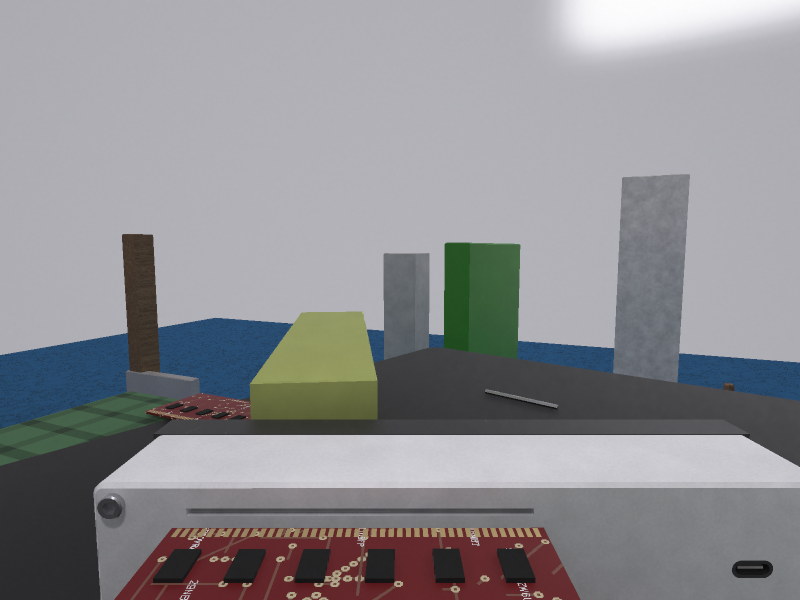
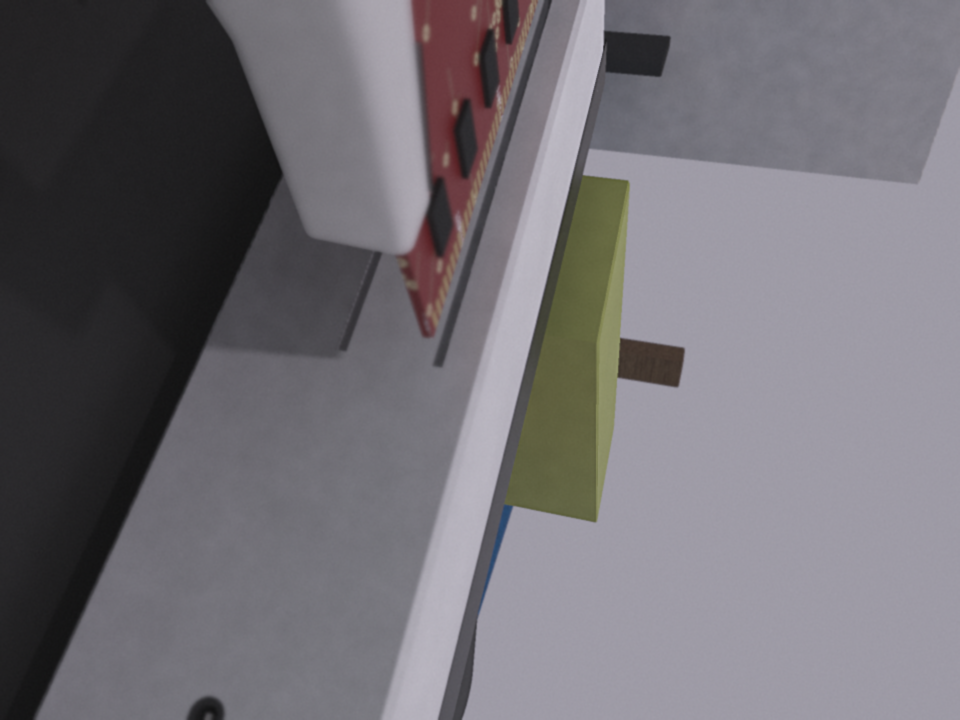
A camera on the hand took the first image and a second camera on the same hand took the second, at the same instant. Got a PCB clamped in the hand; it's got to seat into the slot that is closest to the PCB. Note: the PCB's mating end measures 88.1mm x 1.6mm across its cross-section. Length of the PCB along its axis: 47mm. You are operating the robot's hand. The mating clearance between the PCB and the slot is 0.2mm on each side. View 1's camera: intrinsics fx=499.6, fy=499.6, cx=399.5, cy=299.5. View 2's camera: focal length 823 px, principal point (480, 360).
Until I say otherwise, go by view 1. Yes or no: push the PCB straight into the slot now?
Yes. It's lined up and straight, so guide it straight in.
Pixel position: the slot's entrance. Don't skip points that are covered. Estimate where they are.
(360, 512)
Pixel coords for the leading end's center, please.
(358, 530)
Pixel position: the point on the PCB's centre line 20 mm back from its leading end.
(349, 587)
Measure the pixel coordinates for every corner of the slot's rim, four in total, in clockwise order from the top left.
(193, 508), (526, 508), (526, 515), (193, 515)
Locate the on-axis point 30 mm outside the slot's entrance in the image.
(348, 593)
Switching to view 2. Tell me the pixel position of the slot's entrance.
(502, 149)
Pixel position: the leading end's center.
(498, 114)
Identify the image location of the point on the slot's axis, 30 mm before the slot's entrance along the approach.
(485, 1)
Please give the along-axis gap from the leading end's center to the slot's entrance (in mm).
8 mm
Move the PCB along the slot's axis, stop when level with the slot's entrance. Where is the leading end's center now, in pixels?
(502, 149)
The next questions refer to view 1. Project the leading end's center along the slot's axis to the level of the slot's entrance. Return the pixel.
(360, 511)
